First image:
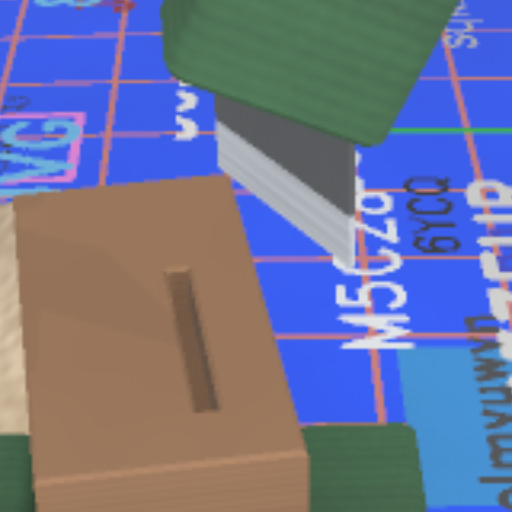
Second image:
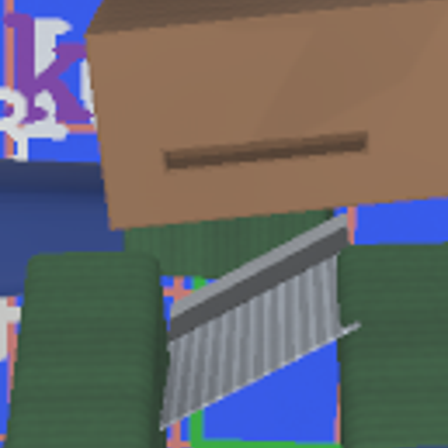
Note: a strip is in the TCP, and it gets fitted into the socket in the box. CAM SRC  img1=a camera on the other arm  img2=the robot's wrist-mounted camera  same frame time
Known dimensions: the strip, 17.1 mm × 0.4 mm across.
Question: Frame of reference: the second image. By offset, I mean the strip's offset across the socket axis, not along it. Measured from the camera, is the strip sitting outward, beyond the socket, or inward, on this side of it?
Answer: Outward
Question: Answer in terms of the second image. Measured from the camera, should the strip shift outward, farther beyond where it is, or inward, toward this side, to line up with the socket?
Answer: Inward
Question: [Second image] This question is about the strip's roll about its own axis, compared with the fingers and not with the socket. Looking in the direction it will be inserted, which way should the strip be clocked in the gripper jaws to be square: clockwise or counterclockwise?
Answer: Clockwise
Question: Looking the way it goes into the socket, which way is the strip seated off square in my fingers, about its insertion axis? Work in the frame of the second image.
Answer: Counterclockwise
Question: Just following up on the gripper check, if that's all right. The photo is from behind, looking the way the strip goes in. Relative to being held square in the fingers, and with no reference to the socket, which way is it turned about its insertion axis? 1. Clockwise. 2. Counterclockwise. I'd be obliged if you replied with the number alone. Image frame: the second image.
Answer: 2
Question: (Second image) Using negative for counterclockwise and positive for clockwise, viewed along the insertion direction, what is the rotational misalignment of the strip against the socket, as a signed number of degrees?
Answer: -23.3°
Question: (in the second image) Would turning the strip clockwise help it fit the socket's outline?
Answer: Yes.
